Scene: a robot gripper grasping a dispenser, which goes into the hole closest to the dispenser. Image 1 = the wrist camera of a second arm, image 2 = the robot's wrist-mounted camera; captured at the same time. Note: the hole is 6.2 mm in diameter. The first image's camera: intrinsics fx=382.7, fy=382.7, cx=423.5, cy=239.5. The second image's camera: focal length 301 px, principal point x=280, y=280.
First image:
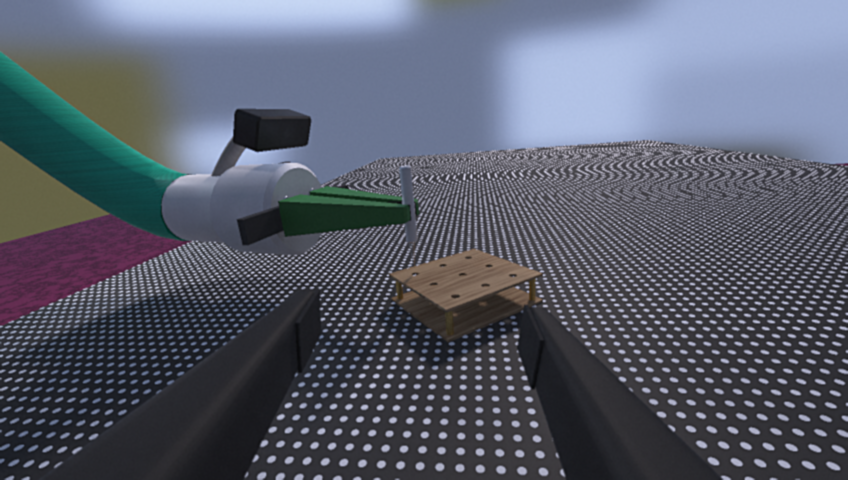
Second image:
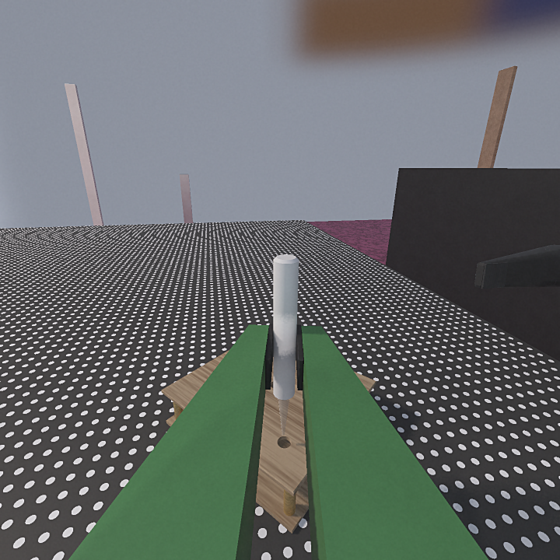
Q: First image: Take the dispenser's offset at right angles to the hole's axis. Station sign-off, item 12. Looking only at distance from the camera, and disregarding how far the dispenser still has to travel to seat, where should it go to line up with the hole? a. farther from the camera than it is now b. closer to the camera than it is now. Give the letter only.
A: b
